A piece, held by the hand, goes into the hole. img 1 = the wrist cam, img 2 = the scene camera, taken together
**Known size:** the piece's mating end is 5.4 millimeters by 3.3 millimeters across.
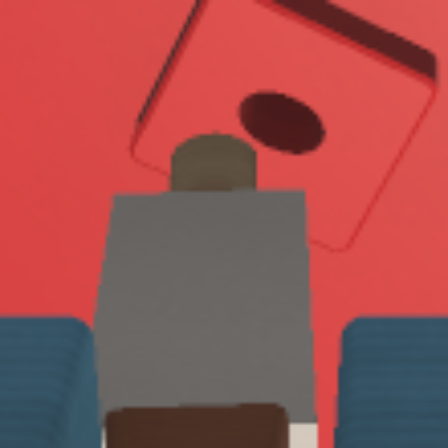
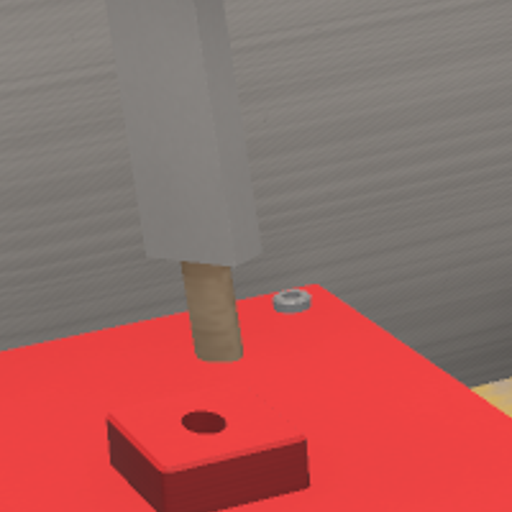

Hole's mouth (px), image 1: (281, 123)
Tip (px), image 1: (214, 156)
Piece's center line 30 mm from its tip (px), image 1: (202, 391)
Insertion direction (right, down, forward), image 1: [0.00, -0.44, 0.90]
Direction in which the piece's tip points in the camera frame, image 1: [-0.07, -0.41, 0.91]
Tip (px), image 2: (219, 356)
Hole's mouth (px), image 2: (204, 422)
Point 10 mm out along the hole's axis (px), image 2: (195, 322)
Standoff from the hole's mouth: 7.7 mm
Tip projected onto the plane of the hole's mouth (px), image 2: (226, 434)
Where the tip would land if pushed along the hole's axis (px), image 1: (225, 107)
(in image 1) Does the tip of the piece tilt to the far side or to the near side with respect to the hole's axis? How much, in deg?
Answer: Far side, 2 degrees
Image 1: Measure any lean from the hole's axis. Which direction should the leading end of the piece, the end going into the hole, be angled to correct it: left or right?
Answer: right
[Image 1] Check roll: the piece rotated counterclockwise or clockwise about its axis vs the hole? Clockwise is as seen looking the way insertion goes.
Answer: Counterclockwise
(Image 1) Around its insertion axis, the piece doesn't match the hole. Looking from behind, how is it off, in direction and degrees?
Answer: Counter-clockwise by 27°
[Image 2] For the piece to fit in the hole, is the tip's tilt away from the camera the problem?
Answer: No
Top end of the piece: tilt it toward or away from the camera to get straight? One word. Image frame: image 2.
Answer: toward
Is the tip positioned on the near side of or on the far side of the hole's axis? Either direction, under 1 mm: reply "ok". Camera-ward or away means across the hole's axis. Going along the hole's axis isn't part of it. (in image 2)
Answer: Near side
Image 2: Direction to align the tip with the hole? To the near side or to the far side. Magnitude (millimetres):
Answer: Far side, 3.4 mm
